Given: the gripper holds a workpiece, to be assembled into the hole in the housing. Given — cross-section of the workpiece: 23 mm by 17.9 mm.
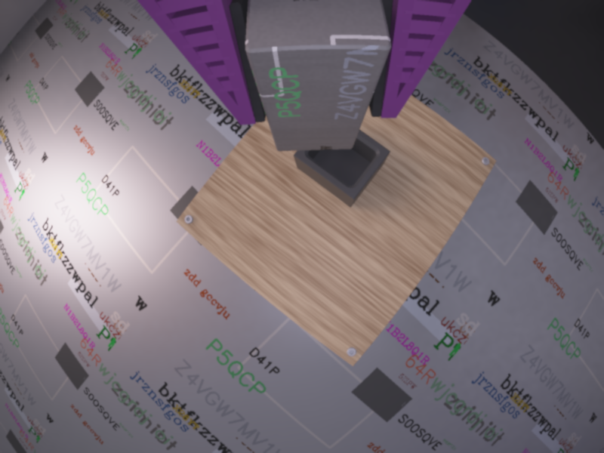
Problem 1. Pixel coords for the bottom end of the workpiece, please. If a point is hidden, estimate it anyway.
(313, 123)
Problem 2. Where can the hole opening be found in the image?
(342, 152)
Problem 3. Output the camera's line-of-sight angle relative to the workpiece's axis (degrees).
23.1 degrees
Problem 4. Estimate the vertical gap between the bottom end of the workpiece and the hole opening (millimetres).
43.4 mm
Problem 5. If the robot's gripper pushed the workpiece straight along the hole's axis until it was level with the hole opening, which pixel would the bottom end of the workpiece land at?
(317, 165)
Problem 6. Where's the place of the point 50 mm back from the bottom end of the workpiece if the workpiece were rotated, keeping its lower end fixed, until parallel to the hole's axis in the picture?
(301, 5)
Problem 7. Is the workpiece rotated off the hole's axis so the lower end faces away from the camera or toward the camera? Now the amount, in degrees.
Away, 1.9 degrees
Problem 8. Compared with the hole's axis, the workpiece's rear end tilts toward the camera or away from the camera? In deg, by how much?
Toward, 1.9 degrees
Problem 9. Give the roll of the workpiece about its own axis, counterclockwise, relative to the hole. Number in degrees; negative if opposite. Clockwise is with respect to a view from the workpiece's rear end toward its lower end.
40.0
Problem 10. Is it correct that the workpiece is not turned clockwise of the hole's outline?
Yes
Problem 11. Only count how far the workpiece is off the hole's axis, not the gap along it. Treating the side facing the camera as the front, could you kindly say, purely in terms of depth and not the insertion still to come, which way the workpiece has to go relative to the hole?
Toward the back
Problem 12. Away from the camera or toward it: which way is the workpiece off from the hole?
toward
